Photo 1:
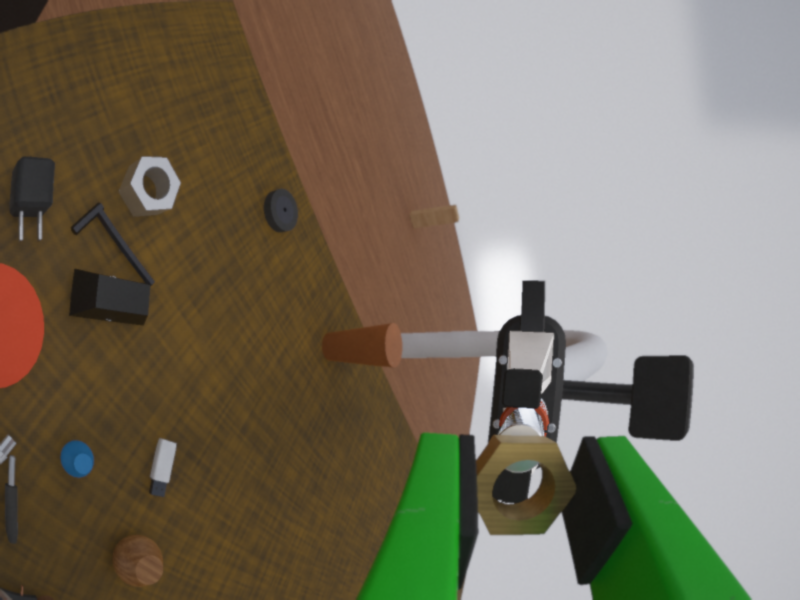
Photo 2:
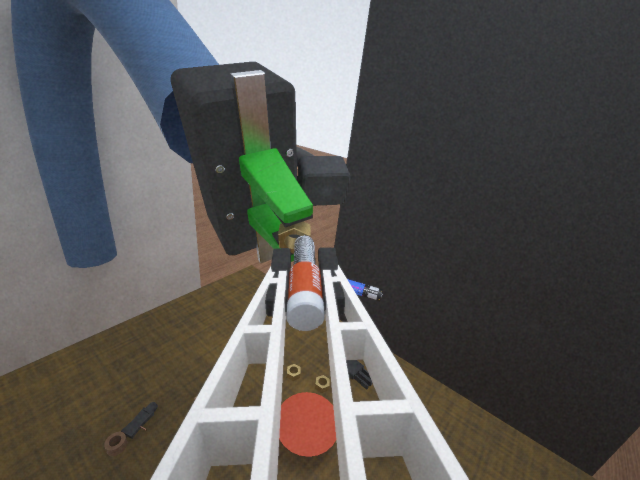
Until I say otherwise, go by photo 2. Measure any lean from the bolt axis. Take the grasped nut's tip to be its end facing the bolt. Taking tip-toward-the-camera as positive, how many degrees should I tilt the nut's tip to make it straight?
15 degrees
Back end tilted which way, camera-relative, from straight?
Toward the camera.
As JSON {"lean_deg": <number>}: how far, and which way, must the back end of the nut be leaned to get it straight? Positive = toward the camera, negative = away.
{"lean_deg": -15}
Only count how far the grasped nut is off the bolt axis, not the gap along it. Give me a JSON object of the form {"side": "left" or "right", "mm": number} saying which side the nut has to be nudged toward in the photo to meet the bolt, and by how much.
{"side": "right", "mm": 5}
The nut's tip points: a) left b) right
a
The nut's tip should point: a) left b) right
b
